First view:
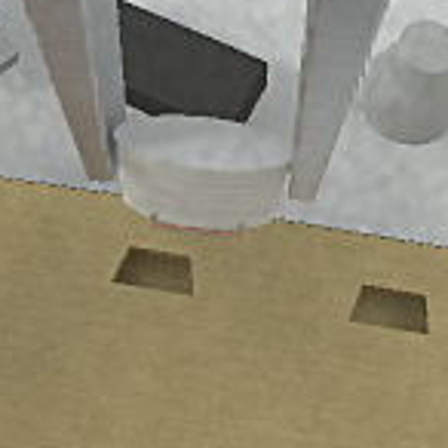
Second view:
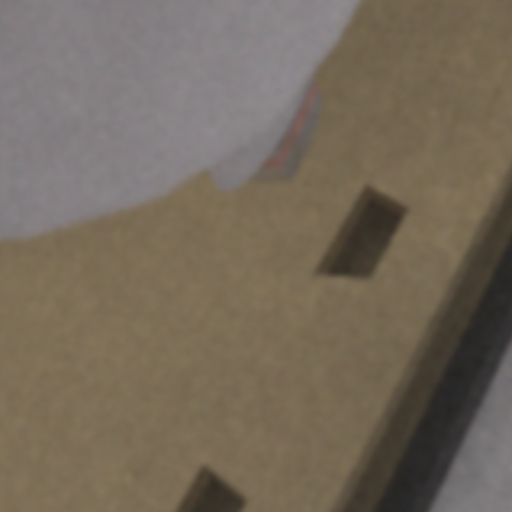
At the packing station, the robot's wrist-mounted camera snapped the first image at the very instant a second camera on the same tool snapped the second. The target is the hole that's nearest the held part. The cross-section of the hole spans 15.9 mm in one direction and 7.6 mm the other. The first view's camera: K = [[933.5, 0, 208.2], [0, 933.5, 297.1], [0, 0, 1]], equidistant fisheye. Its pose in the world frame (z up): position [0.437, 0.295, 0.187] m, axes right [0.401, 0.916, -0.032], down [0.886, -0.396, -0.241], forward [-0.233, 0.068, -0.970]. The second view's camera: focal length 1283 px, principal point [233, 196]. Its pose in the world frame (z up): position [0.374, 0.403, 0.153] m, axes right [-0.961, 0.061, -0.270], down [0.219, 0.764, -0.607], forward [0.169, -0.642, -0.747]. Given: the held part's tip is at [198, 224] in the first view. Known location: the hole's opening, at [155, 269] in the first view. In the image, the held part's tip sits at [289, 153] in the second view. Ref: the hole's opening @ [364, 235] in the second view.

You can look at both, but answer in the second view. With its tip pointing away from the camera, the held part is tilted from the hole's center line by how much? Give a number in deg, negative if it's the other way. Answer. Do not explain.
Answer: 3
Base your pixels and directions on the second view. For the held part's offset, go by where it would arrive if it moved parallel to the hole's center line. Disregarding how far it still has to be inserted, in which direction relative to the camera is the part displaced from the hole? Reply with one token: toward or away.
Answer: toward
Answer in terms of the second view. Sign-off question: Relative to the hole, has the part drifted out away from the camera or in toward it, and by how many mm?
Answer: In toward the camera, 7.5 mm
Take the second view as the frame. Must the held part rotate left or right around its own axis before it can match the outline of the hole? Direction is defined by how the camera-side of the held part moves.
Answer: left
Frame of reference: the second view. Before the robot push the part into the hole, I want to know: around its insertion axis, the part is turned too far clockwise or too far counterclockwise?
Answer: Too far counterclockwise
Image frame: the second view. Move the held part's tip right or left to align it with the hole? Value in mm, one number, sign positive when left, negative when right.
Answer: -5.3
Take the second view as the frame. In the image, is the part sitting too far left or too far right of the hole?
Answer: Left
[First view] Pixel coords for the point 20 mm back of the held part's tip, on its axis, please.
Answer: [201, 178]
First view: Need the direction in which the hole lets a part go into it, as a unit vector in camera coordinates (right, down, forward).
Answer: [0.03, 0.24, 0.97]
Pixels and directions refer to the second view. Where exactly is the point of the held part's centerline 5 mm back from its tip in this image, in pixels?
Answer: [277, 126]
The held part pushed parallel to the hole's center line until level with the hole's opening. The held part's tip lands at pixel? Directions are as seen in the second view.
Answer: [341, 292]
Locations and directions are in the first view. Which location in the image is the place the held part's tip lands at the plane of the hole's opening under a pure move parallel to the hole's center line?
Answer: [204, 271]
